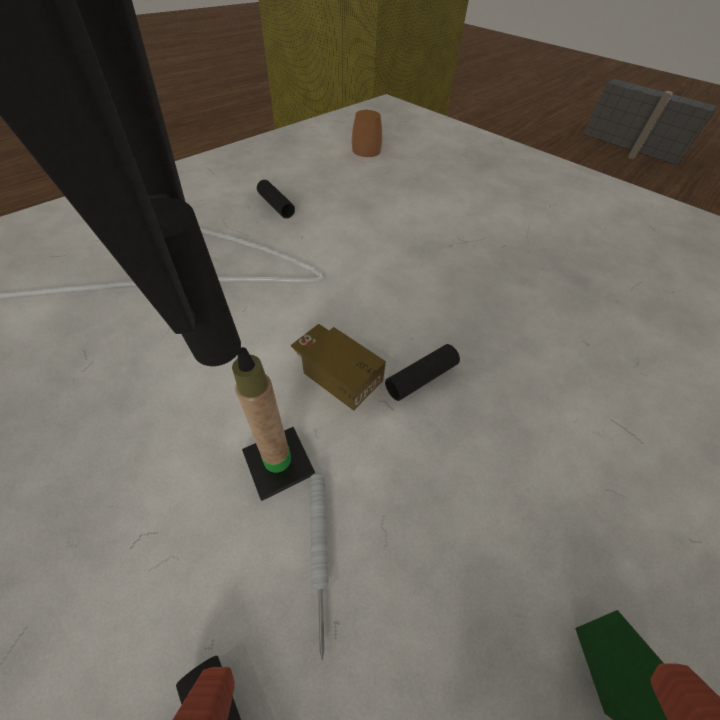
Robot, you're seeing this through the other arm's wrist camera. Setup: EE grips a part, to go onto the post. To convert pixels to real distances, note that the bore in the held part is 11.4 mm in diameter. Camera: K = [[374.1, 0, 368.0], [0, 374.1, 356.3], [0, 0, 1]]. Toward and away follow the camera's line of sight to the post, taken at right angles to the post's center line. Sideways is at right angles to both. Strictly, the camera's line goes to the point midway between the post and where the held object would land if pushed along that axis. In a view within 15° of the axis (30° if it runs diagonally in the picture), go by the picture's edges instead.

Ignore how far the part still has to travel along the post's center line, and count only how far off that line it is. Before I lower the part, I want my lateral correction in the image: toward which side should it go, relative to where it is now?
The right.
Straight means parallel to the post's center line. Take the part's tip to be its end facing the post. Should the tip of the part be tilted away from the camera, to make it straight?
No
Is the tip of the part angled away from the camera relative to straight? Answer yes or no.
yes
